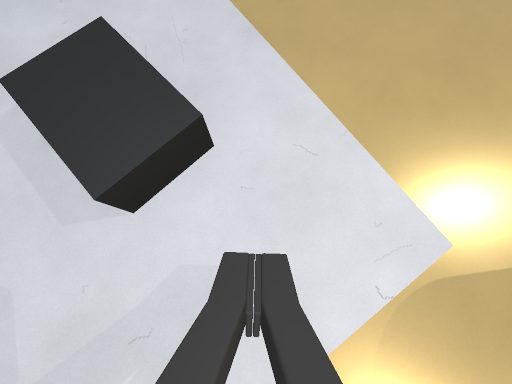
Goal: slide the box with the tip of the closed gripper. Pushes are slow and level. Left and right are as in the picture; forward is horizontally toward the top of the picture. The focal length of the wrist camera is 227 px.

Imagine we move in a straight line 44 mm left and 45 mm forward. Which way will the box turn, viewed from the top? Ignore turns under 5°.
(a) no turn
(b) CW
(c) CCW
a

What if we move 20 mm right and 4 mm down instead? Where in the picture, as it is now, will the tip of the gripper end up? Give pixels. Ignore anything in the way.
(306, 264)
